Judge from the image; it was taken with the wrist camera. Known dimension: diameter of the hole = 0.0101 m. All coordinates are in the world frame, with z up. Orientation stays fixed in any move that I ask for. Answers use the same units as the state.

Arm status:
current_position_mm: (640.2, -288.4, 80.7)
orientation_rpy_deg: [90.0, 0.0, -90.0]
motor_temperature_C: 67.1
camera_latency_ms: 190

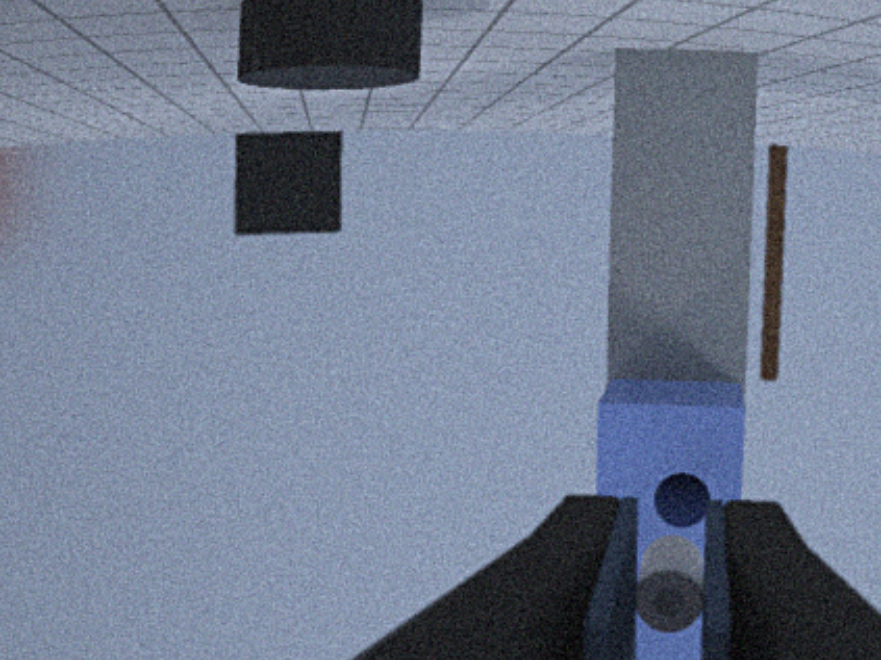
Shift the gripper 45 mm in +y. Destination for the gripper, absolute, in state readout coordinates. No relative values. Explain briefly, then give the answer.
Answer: Now at (640.2, -288.4, 80.7)
Move by (0.0, 45.0, 0.0)
x: 640.2 + 0.0 = 640.2
y: -288.4 + 45.0 = -243.4
z: 80.7 + 0.0 = 80.7
Answer: (640.2, -243.4, 80.7)
